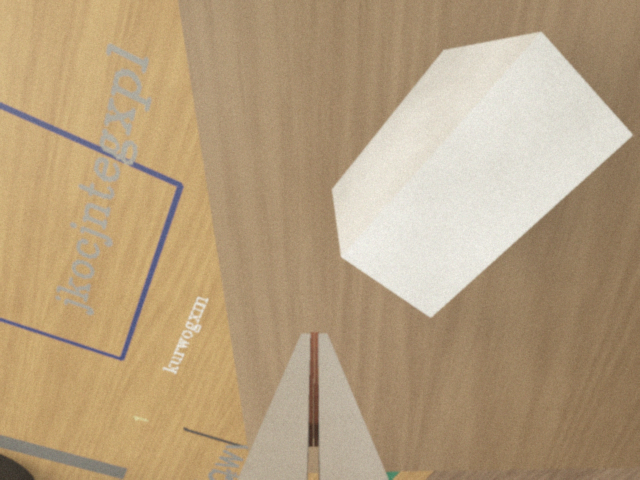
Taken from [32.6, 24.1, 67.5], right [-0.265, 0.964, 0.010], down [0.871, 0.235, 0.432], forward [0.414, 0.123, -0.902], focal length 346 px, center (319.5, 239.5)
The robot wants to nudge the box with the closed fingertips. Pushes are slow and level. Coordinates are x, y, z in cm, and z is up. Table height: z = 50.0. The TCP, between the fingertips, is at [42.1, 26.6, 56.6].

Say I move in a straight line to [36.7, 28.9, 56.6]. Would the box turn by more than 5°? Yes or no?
No
